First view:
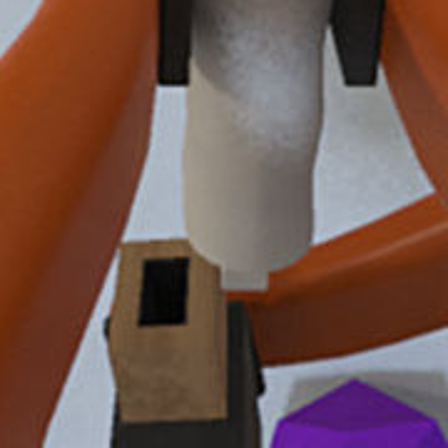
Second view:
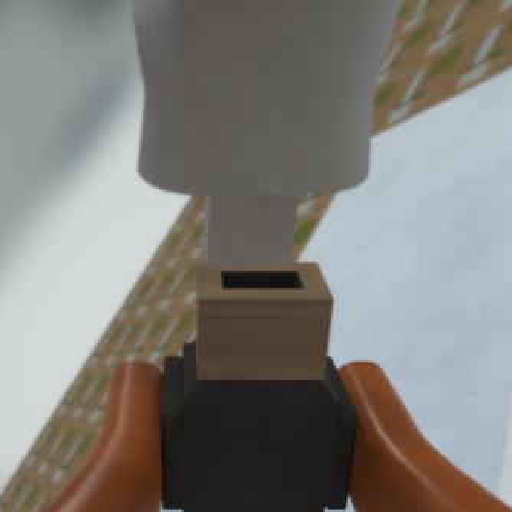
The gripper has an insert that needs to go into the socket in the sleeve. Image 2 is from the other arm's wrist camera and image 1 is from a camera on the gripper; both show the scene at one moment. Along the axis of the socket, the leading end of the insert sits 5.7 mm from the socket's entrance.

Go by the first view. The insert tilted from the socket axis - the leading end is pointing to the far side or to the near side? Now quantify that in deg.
far side, 1 deg
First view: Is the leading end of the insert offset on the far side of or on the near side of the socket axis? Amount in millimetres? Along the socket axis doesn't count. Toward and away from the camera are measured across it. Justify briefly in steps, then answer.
The first view: leading end at (242, 259), socket at (164, 290)
The second view: leading end at (246, 255), socket at (261, 279)
Let g be the gap along the axis, d the offset away from the first view's camera, and s the offset to the right in the first view
s ≈ 7.4 mm
In the first view it looks 1.2 mm out along the axis: 0.69 g + 0.72 d - 0.03 s = 1.2
In the second view it looks -1.4 mm across the axis (right is positive): 0.96 d + 0.27 s = -1.4
Solving: g = 5.8 mm, d = -3.5 mm
So: near side, 3.5 mm
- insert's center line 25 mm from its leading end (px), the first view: (253, 21)
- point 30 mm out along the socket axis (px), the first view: (113, 22)
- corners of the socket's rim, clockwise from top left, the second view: (223, 272), (295, 272), (300, 287), (225, 287)
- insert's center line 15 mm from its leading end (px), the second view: (259, 78)
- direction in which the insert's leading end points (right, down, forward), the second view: [-0.01, 0.78, 0.63]
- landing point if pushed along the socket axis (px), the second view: (243, 313)
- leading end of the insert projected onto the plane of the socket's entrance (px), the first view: (248, 306)
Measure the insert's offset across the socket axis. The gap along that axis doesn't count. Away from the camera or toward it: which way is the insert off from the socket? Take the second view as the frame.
toward
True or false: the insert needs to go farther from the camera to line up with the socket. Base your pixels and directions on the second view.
True
